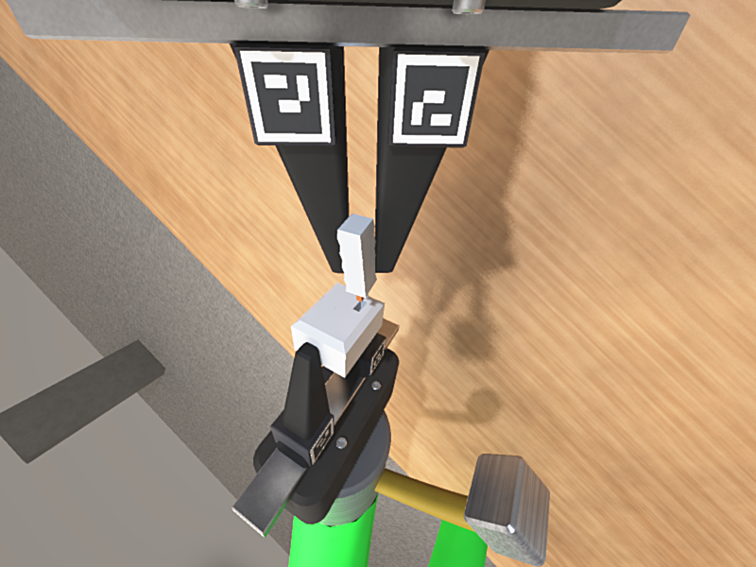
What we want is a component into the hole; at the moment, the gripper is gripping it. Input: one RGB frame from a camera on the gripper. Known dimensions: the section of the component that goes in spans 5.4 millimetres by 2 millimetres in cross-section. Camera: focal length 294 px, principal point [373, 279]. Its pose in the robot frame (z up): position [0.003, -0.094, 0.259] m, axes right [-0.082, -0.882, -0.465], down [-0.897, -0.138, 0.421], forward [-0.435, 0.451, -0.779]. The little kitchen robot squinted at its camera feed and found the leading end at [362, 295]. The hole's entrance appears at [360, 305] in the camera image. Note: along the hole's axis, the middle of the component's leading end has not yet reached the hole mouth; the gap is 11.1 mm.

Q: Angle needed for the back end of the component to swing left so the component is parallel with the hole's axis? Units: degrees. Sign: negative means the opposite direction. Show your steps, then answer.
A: Leading end at [362, 295]
20 mm back along its center line: [358, 251]
If it were straight, that would be at [366, 246]
The difference has a component of 7.4 px left
At about 3.42 px/mm, that's 7.4 / 3.42 = 2.2 mm
Its back end leans asin(2.2 / 20) = 6° that way, so its leading end points right
Answer: -6
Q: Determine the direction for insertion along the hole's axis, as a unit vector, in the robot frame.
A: [-0.96, 0.25, -0.15]
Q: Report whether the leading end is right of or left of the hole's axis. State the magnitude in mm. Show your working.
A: Leading end at [362, 295], hole at [360, 305]
Gap along the axis ≈ 11.1 mm
Pushed straight in, it lands at [361, 317]
Its miss has a component of 1.9 px right
Scale that way ≈ 2.69 px/mm
Offset = 1.9 / 2.69 = 0.7 mm
Answer: 0.7 mm right
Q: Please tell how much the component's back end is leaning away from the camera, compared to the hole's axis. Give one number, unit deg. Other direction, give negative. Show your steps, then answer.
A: Leading end at [362, 295]
20 mm back along its center line: [358, 251]
If it were straight, that would be at [366, 246]
The difference has a component of 4.8 px closer to the camera
At about 1.94 px/mm, that's 4.8 / 1.94 = 2.5 mm
Its back end leans asin(2.5 / 20) = 7° that way, so its leading end points farther from the camera
Answer: -7
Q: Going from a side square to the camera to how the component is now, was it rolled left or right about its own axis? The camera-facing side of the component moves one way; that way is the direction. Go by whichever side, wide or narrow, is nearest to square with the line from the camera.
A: left
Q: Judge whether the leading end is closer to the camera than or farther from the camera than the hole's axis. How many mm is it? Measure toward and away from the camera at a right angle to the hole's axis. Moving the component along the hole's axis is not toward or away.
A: 6.4 mm closer
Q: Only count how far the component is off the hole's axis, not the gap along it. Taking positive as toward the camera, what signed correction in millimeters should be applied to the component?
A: -6.4 mm
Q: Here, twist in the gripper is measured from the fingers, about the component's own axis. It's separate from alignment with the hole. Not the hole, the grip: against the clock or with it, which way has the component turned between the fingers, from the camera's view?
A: with
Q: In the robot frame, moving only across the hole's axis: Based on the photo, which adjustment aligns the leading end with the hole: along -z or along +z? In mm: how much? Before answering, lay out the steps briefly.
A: Move right ≈ -0.7 mm, along [-0.16, -0.87, -0.46]
Move farther from the camera ≈ 6.4 mm, along [0.25, 0.42, -0.87]
z: -0.7 × -0.46 + 6.4 × -0.87 = -5.2 mm
Answer: 5.2 mm -z
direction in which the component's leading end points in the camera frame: [0.04, 0.68, 0.73]
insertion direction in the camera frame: [-0.07, 0.76, 0.64]
